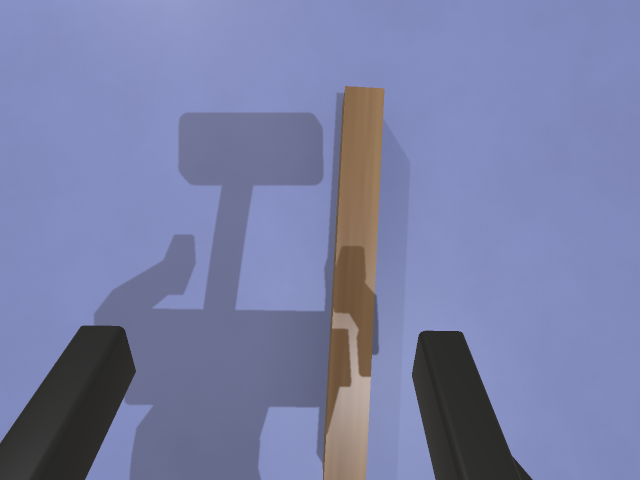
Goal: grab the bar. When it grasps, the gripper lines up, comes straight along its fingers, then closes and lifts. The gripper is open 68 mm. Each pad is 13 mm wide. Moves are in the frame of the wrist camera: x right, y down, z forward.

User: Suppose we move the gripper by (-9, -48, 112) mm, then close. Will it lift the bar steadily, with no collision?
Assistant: No.

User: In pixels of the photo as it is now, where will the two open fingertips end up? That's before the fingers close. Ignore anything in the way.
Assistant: (210, 196) and (348, 198)

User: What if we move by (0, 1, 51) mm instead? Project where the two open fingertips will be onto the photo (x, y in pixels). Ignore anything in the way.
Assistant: (192, 318) and (384, 321)

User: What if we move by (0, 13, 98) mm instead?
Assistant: (221, 324) and (369, 327)
